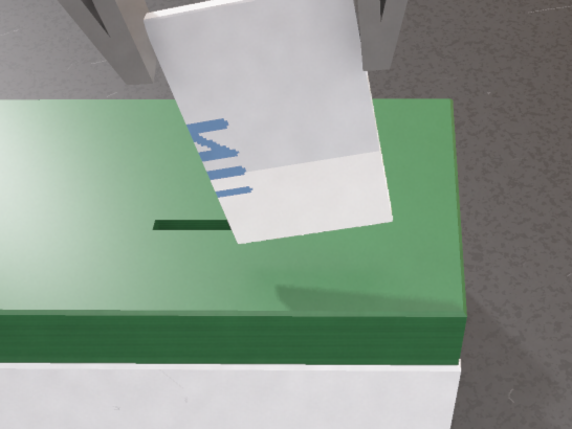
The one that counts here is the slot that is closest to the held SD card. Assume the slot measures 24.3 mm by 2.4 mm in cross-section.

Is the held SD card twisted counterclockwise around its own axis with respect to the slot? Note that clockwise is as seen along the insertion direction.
yes

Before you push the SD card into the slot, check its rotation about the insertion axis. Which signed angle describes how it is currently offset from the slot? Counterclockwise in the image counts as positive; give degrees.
+3°

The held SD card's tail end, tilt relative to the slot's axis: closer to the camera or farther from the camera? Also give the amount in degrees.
farther, 10 deg

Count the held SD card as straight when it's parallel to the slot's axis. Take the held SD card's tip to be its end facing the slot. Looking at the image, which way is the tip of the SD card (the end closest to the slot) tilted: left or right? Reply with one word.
right

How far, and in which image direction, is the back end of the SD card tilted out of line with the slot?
6° to the left

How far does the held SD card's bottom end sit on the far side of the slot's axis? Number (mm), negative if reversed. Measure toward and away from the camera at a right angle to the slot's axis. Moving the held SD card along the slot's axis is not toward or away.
-11.3

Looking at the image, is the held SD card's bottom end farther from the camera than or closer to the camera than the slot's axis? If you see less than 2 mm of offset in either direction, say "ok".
closer

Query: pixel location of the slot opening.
(225, 224)

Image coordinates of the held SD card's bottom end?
(314, 229)

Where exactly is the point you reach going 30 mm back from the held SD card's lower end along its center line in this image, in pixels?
(250, 16)

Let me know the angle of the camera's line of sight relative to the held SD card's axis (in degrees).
54 deg

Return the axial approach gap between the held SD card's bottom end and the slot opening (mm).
6.2 mm

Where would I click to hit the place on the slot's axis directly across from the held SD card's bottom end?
(216, 196)

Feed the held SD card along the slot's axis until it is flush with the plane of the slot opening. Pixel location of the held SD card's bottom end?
(318, 257)

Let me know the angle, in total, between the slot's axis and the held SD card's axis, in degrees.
11 deg
